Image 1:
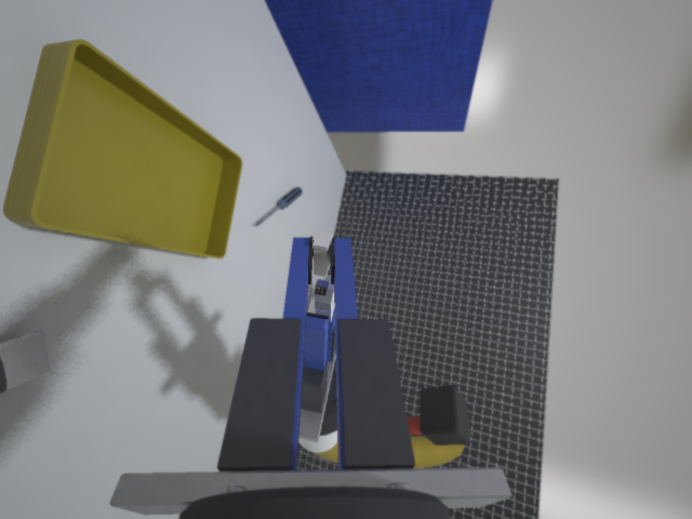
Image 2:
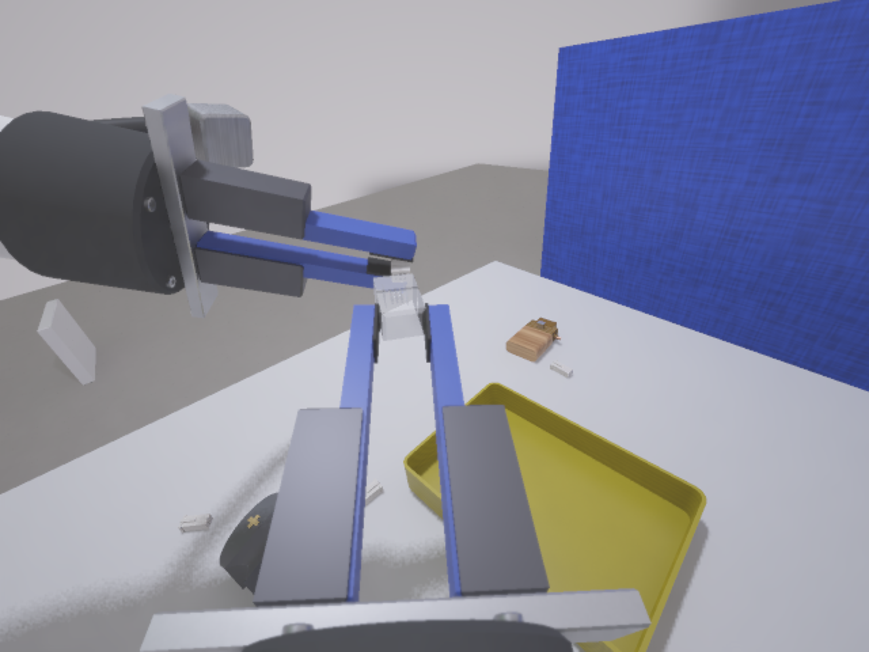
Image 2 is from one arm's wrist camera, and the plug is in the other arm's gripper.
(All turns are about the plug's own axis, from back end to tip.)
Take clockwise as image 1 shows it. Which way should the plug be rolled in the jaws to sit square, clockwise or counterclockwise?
Counterclockwise
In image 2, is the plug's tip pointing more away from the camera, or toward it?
Toward
